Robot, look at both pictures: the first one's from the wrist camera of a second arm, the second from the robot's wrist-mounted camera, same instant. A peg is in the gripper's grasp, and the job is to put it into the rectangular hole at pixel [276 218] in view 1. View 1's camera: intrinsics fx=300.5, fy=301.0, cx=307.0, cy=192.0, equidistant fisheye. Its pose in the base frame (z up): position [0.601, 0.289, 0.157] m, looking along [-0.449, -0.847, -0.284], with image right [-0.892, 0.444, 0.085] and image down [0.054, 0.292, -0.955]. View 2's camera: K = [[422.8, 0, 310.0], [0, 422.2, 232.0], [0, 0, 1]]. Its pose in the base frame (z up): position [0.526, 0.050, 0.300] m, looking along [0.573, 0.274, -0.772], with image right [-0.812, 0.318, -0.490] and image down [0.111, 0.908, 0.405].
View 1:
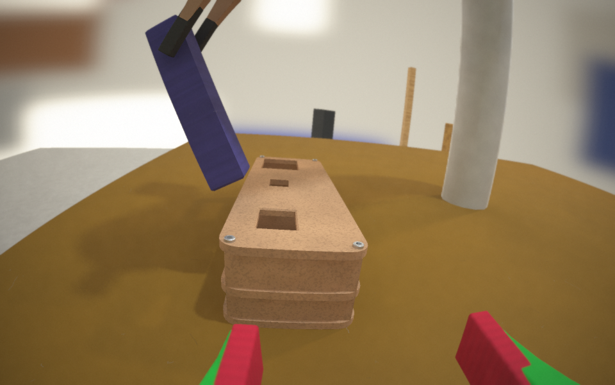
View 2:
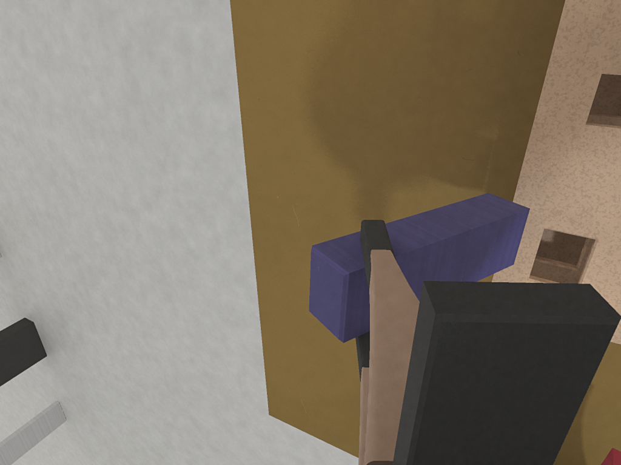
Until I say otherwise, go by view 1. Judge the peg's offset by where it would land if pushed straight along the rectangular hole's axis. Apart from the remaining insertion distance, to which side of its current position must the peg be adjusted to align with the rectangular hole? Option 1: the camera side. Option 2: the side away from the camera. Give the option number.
1

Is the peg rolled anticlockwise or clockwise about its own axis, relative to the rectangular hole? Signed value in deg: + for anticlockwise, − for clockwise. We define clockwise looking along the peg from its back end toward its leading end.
0

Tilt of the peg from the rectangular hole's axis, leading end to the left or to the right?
Right
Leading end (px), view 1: (232, 179)
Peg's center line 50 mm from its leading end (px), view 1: (196, 99)
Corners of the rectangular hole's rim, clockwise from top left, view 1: (259, 208), (295, 210), (297, 229), (255, 227)
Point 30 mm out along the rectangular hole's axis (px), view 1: (280, 162)
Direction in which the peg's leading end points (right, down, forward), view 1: [0.37, 0.89, 0.27]
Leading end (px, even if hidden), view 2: (502, 227)
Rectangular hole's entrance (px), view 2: (560, 260)
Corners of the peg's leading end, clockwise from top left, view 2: (491, 195), (528, 209), (513, 260), (480, 244)
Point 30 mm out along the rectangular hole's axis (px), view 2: (557, 294)
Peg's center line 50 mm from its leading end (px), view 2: (424, 257)
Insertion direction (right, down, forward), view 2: [0.49, -0.40, 0.77]
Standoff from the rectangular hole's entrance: 15.0 mm
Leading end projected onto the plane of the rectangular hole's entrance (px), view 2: (507, 215)
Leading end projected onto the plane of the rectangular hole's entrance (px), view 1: (232, 204)
